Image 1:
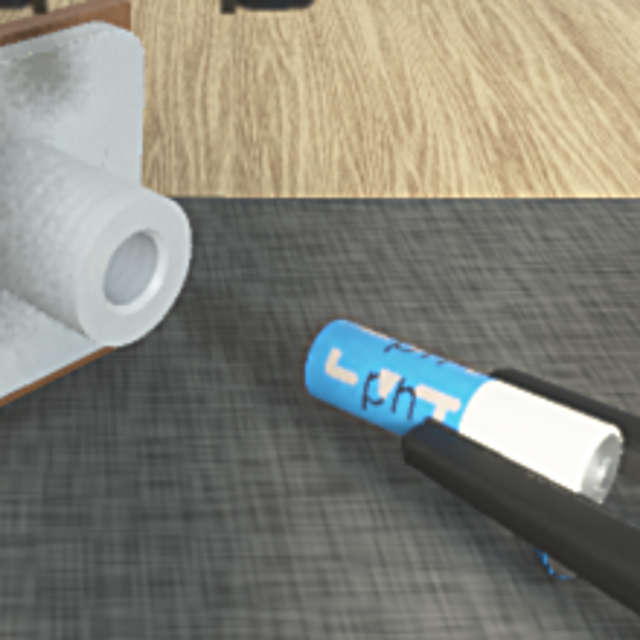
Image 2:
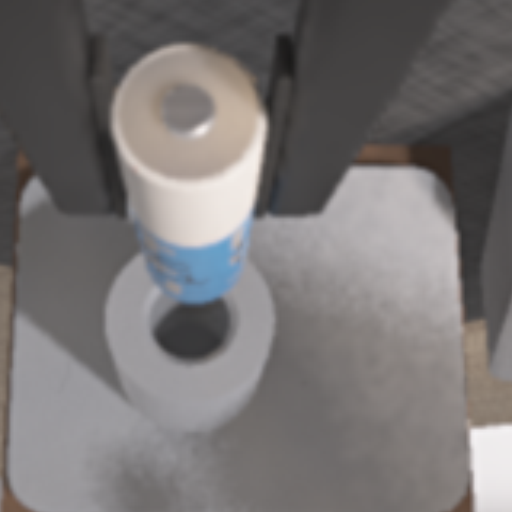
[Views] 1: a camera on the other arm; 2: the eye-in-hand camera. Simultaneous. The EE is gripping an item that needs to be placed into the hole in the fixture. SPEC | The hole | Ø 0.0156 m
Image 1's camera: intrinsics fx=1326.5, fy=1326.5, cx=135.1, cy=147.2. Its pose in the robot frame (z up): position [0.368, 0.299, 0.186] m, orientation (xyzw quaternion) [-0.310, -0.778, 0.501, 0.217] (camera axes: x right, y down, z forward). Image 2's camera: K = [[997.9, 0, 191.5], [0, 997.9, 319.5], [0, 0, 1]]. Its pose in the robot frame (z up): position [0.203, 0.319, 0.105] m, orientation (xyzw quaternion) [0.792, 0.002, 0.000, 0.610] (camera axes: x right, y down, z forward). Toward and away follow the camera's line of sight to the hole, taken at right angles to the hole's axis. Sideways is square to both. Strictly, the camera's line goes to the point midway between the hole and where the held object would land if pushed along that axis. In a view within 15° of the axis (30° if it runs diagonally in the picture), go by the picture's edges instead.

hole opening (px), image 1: [136, 272]
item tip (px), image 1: [328, 357]
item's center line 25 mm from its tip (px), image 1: [454, 411]
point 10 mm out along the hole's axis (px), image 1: [172, 291]
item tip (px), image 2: [194, 253]
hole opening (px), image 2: [189, 318]
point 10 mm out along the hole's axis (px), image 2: [189, 303]
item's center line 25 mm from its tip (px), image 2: [192, 198]
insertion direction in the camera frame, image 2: [0.00, 0.26, 0.97]
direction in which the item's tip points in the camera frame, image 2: [0.01, 0.19, 0.98]
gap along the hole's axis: 48.5 mm
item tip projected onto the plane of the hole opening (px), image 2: [193, 336]
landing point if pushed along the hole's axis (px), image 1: [133, 258]
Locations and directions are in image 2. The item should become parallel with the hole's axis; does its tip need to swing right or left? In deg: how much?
1° left
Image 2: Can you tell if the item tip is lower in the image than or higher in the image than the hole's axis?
lower
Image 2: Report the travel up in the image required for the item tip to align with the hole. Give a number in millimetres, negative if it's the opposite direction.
+3.5
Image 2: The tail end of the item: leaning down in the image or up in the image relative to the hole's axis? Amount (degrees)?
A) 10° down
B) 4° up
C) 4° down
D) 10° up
C
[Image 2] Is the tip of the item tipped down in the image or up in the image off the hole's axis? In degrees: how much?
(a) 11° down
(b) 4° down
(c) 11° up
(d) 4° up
d
